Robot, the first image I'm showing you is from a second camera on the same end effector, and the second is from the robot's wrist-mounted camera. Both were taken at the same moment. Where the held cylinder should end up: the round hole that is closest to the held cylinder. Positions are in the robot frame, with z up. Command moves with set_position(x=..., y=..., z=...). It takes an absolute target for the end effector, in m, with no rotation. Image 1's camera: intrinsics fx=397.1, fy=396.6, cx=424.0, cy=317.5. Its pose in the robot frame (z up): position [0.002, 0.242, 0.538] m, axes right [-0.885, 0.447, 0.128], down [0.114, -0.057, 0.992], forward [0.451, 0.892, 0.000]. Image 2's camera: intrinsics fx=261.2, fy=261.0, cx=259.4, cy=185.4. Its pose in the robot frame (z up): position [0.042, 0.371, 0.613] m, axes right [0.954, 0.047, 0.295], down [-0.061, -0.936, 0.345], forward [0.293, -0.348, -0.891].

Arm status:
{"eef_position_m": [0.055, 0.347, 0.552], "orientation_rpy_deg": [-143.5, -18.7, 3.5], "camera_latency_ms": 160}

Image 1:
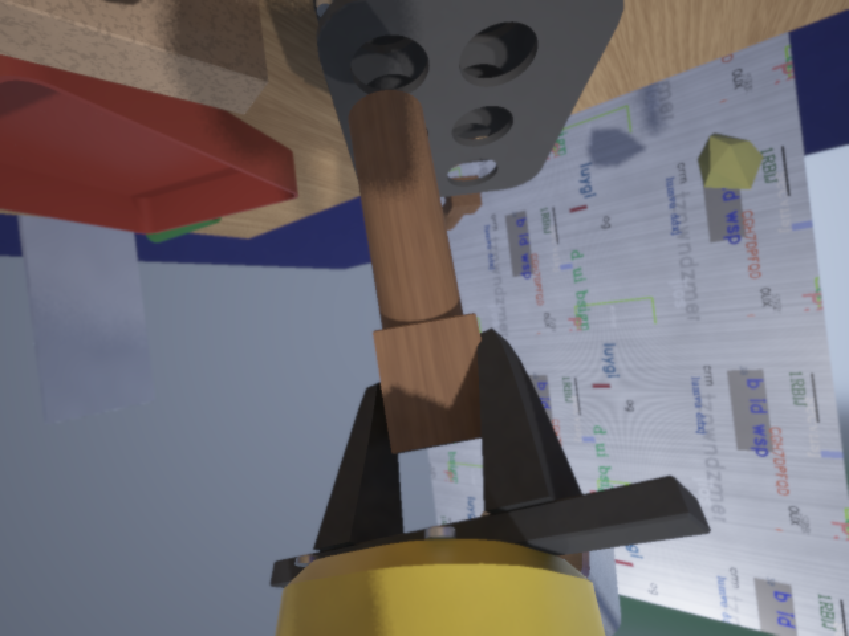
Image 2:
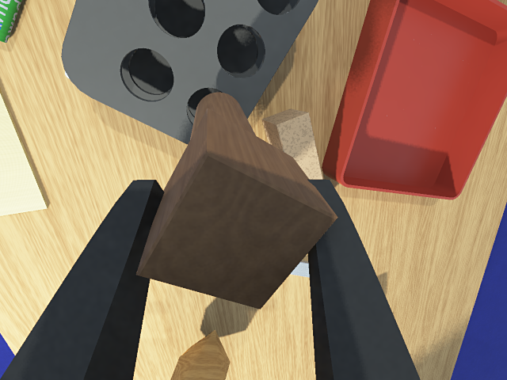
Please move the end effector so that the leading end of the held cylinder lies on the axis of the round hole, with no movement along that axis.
set_position(x=0.051, y=0.346, z=0.551)
